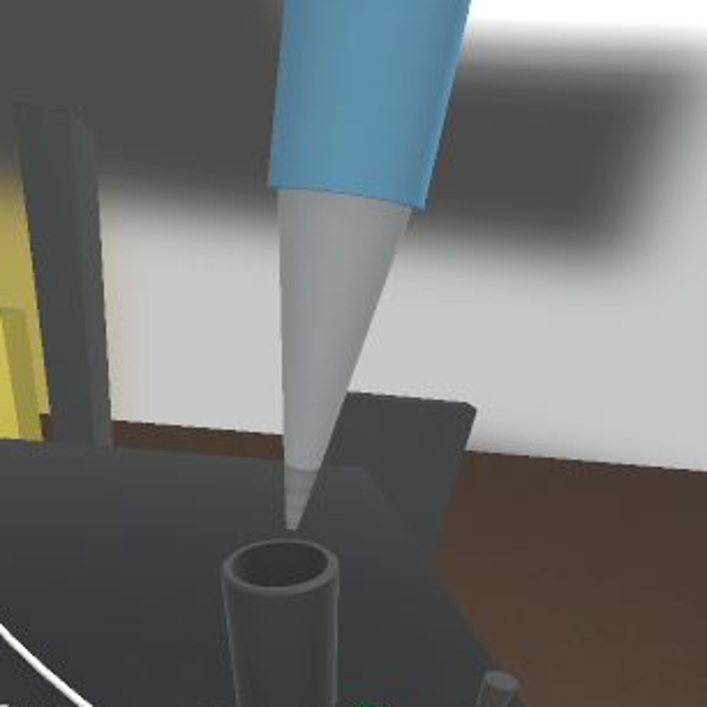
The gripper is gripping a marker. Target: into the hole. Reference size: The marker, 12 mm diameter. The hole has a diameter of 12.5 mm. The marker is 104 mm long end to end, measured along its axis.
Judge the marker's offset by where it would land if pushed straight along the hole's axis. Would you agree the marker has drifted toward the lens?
Yes

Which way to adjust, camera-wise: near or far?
Far.

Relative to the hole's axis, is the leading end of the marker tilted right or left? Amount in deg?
Left, 11 deg

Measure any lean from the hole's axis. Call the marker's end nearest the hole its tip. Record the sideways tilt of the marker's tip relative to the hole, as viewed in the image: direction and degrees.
Left, 11°

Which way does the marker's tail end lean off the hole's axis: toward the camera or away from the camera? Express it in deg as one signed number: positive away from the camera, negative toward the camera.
+1

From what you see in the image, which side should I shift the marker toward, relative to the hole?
The left
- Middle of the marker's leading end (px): [291, 527]
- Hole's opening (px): [279, 563]
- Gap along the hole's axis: 8.2 mm
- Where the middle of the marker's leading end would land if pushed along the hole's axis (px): [294, 595]
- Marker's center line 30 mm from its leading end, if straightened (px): [277, 126]
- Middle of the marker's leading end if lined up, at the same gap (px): [275, 499]
